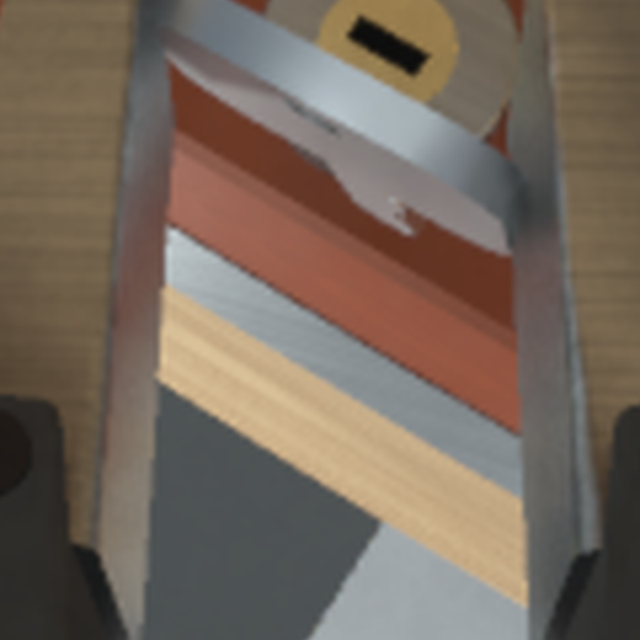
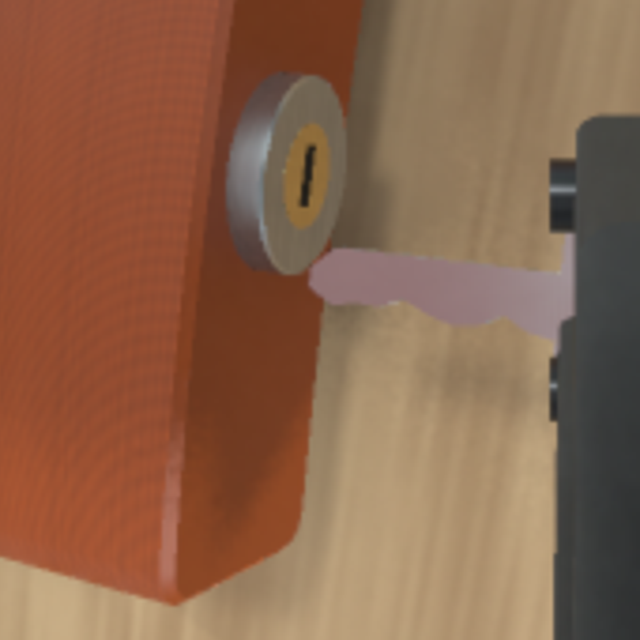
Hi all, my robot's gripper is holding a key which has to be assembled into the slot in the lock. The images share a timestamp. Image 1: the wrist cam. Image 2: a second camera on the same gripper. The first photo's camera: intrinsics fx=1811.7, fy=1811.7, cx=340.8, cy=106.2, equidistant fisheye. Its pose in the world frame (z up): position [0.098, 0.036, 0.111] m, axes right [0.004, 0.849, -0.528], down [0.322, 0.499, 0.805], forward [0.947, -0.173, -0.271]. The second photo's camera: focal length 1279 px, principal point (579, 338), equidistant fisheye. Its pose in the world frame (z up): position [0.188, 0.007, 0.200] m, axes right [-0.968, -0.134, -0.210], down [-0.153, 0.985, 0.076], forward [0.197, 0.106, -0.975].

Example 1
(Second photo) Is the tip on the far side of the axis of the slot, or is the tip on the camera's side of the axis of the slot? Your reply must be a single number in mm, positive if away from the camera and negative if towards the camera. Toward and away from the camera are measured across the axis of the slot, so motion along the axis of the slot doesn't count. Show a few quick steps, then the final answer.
The second photo: tip at (314, 276), slot at (307, 175)
The first photo: tip at (399, 216), slot at (387, 46)
Let g be the gap along the axis, d the offset away from the second photo's camera, and s the offset downward in the second photo
s ≈ 11.1 mm
In the second photo it looks 2.1 mm out along the axis: 0.91 g + 0.41 d - 0.02 s = 2.1
In the first photo it looks -14.1 mm out along the axis: 0.35 g + 0.8 d - 0.48 s = -14.1
Solving: g = 9.3 mm, d = -15.0 mm
Answer: -15.0
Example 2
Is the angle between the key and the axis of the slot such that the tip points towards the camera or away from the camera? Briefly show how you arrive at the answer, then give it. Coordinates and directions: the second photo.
If it were straight, the key would be seen about 66° from end-on
It's seen about 57° from end-on
Its tail end leans 66 - 57 = 9° towards the camera, so its tip points away from the camera
Answer: Away
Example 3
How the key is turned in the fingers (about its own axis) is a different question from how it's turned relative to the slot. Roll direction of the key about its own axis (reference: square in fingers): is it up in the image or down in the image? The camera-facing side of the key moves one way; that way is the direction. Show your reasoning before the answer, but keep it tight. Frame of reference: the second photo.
Across its tip, its midline runs from (314, 286) to (315, 267)
Square in the fingers, that would run from (316, 284) to (313, 268)
So it's rolled about 30° up in the image
Answer: Up
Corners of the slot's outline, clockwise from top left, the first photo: (360, 14), (430, 54), (415, 78), (344, 37)
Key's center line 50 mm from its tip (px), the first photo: (321, 90)
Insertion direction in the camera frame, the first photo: [0.00, 0.32, 0.95]
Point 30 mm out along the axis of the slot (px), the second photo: (548, 206)
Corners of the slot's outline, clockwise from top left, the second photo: (306, 143), (315, 145), (308, 207), (298, 207)
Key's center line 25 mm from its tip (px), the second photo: (528, 304)
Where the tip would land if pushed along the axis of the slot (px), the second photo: (237, 265)
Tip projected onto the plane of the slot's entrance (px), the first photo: (397, 244)
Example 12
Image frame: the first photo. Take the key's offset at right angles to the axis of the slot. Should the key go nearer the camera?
No
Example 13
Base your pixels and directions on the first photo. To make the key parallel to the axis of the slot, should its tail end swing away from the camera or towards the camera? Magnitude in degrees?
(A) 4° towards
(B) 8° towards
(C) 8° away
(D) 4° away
C
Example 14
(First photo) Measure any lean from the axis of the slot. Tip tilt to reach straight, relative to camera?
8° toward the camera.
